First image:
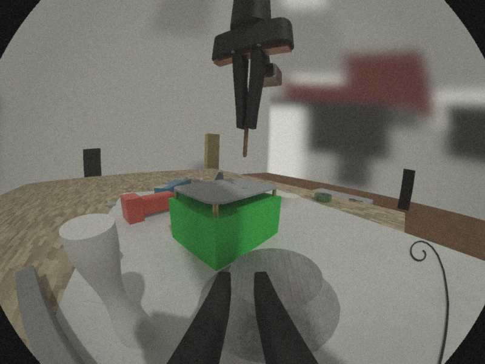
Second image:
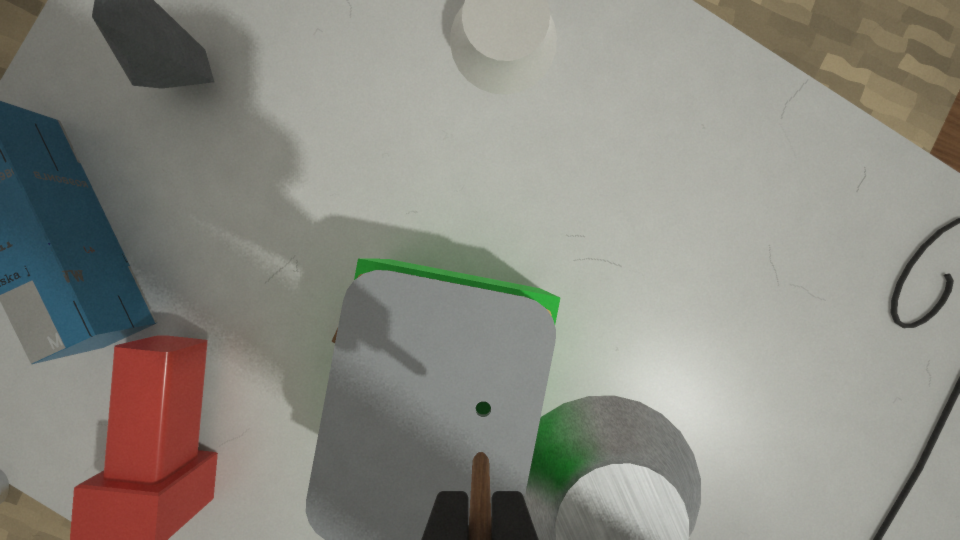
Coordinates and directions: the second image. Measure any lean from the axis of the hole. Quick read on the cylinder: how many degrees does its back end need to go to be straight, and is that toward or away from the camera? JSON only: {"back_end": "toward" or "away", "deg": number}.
{"back_end": "away", "deg": 4}
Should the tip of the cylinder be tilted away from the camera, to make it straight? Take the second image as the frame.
No
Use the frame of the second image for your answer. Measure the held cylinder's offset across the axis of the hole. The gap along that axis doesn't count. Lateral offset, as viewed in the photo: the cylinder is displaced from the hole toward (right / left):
Left
